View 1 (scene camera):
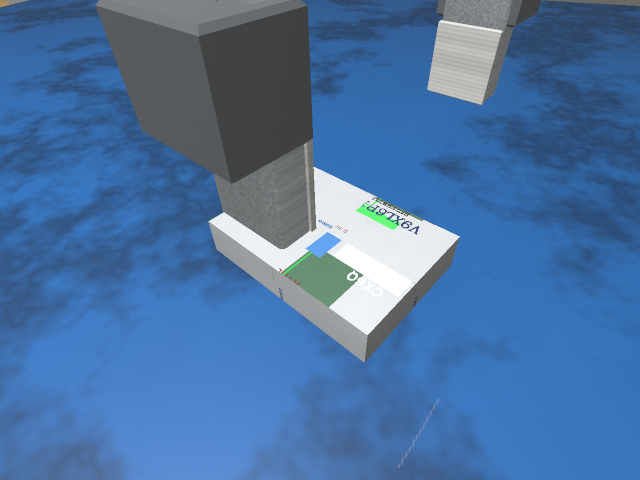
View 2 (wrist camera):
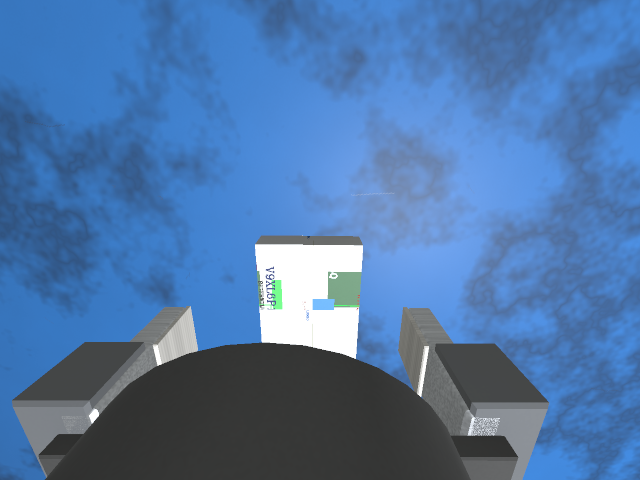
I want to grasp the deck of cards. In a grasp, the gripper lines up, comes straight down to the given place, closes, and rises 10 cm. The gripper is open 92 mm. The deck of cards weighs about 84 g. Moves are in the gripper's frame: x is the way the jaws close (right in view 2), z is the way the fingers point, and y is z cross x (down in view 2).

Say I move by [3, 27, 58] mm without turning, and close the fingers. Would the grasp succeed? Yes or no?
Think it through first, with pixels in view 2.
Open fingertips: [242, 308] and [376, 309]
Their height above the table: 8 mm
Way in: clear.
The fingers overlap it by 10 mm from their tips.
Width at the pads: 63 mm
Once gripped, the pads press on it head-on.
Weight: about 84 g
Center of mass: [309, 303], 5 mm horizontally from the middle of where it's gripped
The pads can hold that.
Answer: Yes

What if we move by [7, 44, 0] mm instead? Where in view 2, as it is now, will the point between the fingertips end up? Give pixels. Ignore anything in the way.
[312, 403]

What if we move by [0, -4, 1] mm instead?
[297, 320]

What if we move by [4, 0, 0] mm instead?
[306, 328]

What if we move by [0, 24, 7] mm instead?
[299, 360]

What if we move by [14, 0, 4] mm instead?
[328, 322]

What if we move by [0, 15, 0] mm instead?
[298, 355]
